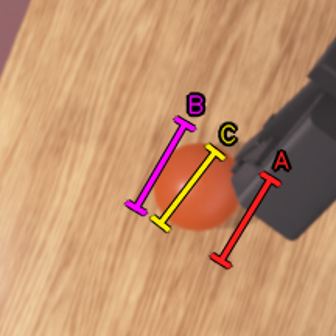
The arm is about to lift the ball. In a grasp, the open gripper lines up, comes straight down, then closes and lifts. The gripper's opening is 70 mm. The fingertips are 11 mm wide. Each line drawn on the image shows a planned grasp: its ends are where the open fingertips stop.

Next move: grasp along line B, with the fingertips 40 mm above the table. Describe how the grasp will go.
It slips out as the fingers close.
